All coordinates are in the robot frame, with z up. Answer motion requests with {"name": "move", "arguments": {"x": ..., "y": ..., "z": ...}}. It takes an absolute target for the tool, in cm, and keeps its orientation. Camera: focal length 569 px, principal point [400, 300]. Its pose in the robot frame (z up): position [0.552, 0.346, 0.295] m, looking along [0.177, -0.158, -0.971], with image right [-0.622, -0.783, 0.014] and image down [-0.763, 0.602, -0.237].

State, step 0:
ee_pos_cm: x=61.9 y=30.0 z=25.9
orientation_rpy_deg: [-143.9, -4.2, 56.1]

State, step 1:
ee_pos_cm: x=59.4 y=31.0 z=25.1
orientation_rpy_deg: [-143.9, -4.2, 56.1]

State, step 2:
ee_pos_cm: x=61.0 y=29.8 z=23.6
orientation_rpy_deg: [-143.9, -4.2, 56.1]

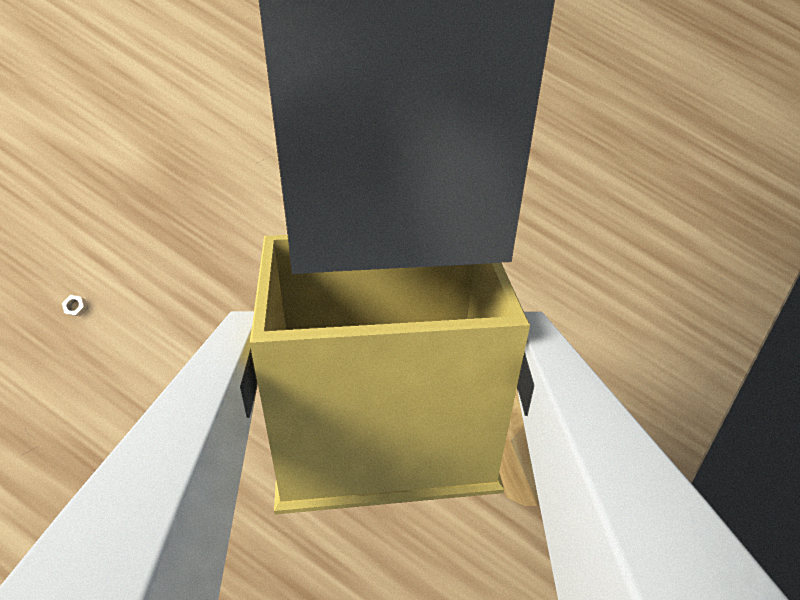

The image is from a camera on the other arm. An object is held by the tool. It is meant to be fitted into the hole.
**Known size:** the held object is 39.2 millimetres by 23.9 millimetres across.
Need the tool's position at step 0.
x=61.9 y=30.0 z=25.9
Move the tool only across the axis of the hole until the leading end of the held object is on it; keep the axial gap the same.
{"name": "move", "arguments": {"x": 61.2, "y": 30.0, "z": 23.6}}
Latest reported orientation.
[-143.9, -4.2, 56.1]
